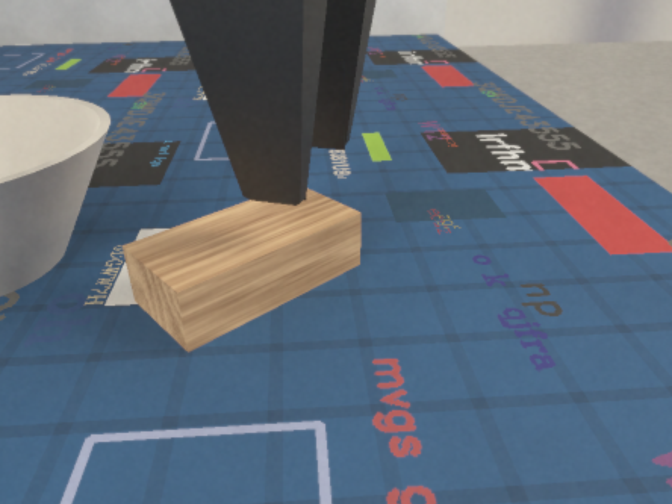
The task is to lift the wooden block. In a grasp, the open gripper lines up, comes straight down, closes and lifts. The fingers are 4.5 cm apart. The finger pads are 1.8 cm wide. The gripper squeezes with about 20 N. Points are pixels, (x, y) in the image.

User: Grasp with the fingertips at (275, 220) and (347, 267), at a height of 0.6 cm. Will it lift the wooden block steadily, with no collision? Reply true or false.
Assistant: true
